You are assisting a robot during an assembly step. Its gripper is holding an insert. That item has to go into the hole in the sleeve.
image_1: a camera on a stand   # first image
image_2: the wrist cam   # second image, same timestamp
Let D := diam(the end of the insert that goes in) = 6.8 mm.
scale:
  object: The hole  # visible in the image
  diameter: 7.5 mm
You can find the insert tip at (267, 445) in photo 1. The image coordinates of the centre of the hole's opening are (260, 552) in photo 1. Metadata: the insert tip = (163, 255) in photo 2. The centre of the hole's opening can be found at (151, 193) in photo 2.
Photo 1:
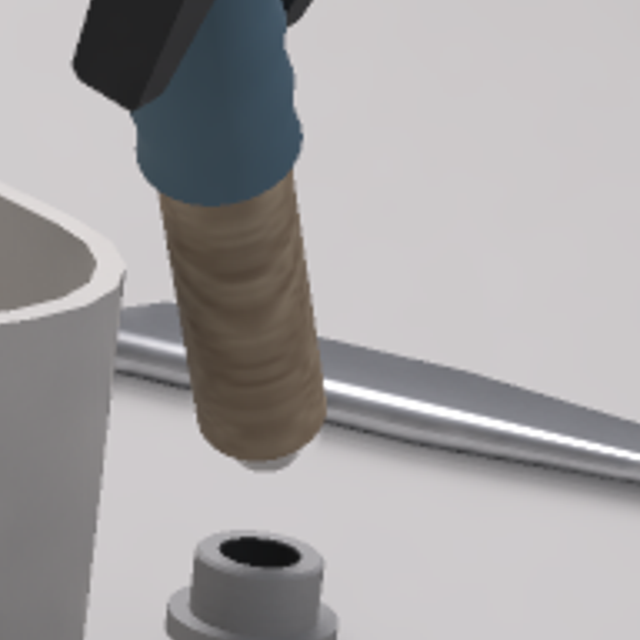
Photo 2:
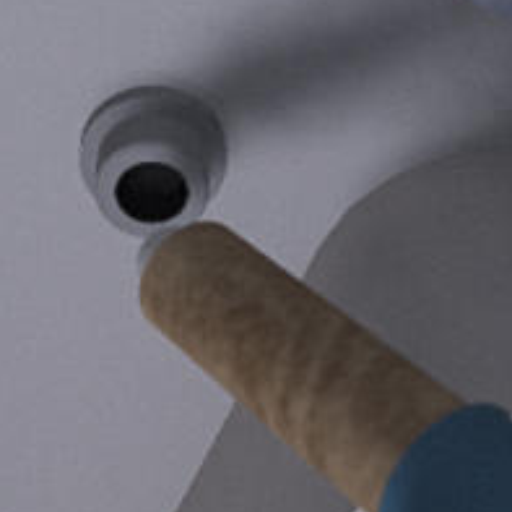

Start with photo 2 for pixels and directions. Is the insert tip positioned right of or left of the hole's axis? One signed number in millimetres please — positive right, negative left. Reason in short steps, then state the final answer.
Tip at (163, 255), hole at (151, 193)
Gap along the axis ≈ 11.3 mm
Pushed straight in, it lands at (165, 192)
Its miss has a component of 13.6 px right
Scale that way ≈ 9.42 px/mm
Offset = 13.6 / 9.42 = 1.4 mm
Answer: 1.4

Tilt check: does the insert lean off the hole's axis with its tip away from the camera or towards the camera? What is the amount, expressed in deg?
7° away

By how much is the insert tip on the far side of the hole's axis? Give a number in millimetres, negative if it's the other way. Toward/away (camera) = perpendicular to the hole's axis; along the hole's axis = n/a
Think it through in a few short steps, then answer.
Photo 2: tip at (163, 255), hole at (151, 193)
Photo 1: tip at (267, 445), hole at (260, 552)
Let g be the gap along the axis, d the offset away from photo 2's camera, and s the offset to the right in photo 2
s ≈ 1.4 mm
In photo 2 it looks 6.1 mm out along the axis: 0.55 g + 0.83 d - 0.01 s = 6.1
In photo 1 it looks 10.1 mm out along the axis: 0.93 g + 0.17 d - 0.31 s = 10.1
Solving: g = 11.4 mm, d = -0.2 mm
Answer: -0.2

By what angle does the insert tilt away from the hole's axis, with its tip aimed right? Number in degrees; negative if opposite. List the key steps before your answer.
Tip at (163, 255)
30 mm back along its center line: (348, 403)
If it were straight, that would be at (157, 465)
The difference has a component of 190.1 px right
At about 11.75 px/mm, that's 190.1 / 11.75 = 16.2 mm
Its tail end leans asin(16.2 / 30) = 33° that way, so its tip points left
Answer: -33
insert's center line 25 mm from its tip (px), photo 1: (240, 274)
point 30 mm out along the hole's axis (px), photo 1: (297, 255)
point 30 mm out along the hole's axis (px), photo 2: (144, 377)
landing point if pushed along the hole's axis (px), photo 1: (253, 556)

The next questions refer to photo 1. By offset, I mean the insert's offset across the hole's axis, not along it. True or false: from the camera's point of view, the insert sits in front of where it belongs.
True

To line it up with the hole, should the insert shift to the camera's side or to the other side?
the other side
